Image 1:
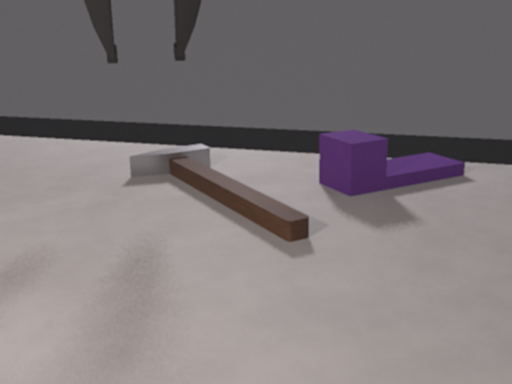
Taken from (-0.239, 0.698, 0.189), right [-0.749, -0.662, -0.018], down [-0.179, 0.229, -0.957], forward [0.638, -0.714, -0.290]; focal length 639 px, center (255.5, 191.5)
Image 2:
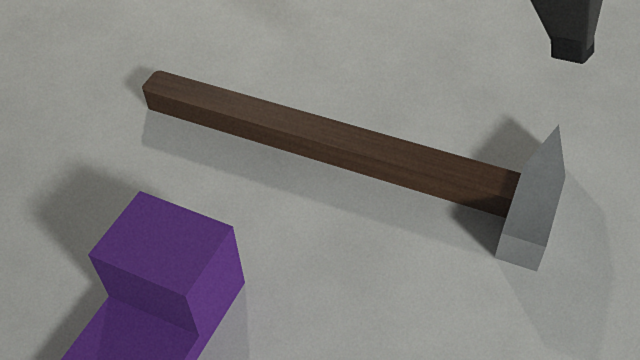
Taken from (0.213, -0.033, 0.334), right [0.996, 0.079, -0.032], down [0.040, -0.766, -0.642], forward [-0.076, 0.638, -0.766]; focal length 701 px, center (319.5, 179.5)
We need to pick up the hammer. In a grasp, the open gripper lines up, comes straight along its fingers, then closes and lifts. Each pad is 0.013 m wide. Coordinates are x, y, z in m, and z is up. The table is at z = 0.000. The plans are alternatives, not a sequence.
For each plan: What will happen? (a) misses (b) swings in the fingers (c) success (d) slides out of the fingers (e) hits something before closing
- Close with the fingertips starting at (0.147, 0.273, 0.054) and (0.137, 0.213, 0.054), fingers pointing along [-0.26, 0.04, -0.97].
a
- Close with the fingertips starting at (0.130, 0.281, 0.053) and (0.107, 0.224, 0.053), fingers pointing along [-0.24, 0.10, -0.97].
a
